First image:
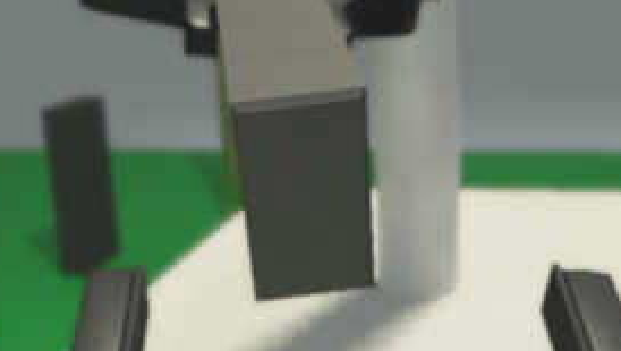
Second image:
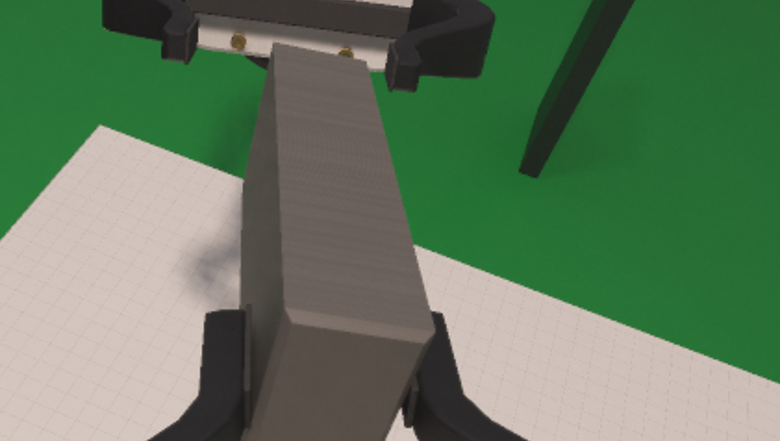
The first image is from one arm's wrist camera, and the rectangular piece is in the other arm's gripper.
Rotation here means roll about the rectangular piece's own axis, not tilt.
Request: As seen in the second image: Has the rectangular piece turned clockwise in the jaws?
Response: yes
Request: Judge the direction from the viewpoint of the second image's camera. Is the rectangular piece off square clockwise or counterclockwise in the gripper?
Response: clockwise
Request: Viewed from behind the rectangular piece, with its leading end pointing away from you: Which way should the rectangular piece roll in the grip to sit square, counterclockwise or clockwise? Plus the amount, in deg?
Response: counterclockwise, 12 degrees
